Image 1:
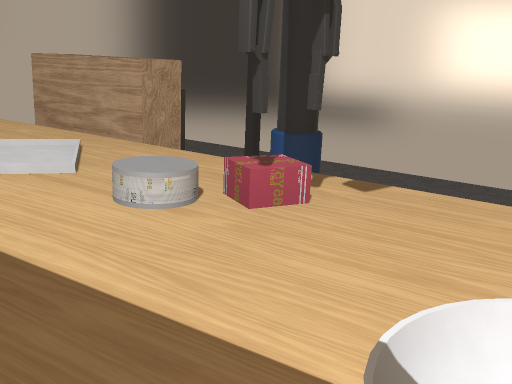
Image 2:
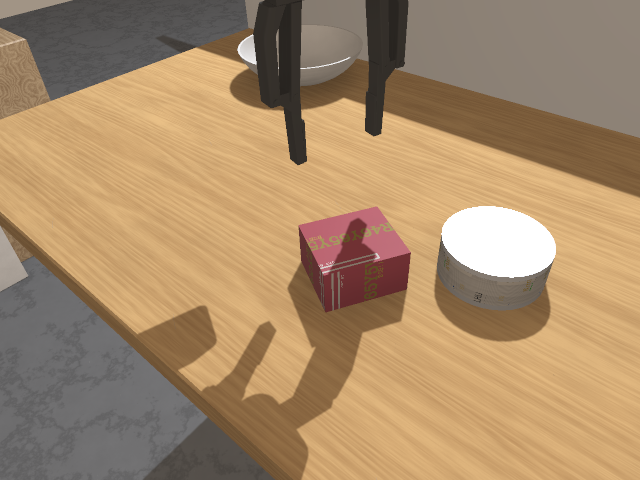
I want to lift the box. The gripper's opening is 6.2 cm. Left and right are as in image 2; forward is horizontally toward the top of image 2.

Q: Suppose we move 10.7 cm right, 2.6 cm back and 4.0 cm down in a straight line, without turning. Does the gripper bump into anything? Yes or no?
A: No
